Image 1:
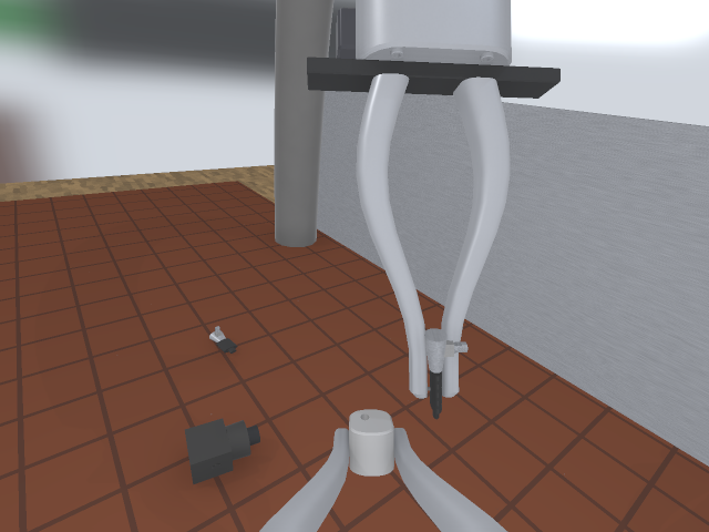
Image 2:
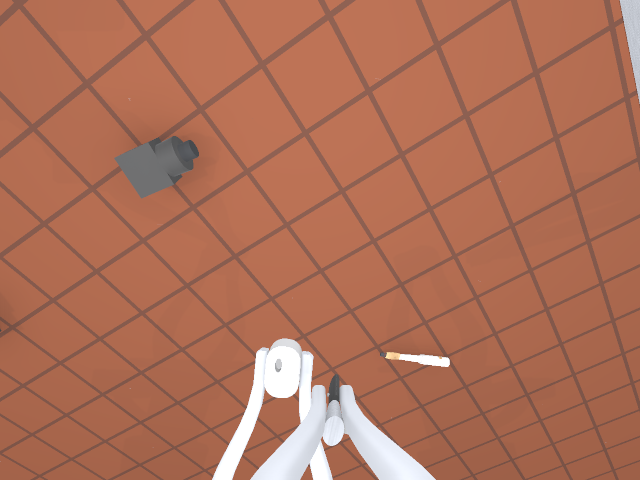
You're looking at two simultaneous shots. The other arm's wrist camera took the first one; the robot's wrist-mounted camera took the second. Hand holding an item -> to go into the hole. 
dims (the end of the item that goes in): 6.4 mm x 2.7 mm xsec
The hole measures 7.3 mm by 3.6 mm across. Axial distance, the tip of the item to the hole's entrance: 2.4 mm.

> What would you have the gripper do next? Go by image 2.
Tilt the item's tail end 2.3° to the right and 12.0° toward the viewer, pivoting on its tip. Twist it 5.2° anticlockwise, as seen from its tail end. Shift the item 28.8 mm to the left and 4.9 mm toward the viewer. Then slide it straight in.
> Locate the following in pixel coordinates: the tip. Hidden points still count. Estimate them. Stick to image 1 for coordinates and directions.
[435, 415]
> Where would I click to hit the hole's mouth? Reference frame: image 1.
[365, 417]
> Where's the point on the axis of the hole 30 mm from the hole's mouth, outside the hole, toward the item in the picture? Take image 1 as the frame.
[364, 345]
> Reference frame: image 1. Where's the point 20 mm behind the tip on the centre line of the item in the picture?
[435, 369]
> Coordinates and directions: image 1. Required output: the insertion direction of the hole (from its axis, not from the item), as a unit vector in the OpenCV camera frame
[0.01, 1.00, -0.01]
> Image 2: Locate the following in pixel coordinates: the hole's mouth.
[278, 365]
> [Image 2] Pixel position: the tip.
[334, 381]
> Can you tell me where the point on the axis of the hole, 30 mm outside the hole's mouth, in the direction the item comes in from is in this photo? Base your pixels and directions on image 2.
[270, 389]
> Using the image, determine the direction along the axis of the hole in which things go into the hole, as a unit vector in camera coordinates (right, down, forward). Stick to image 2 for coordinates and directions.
[-0.01, 0.01, 1.00]
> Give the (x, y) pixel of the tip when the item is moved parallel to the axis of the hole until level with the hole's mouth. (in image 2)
[333, 379]
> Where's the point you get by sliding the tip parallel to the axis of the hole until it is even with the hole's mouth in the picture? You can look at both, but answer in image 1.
[435, 420]
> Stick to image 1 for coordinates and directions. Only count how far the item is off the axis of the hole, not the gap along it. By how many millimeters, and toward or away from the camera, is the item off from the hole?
1.3 mm toward the camera.
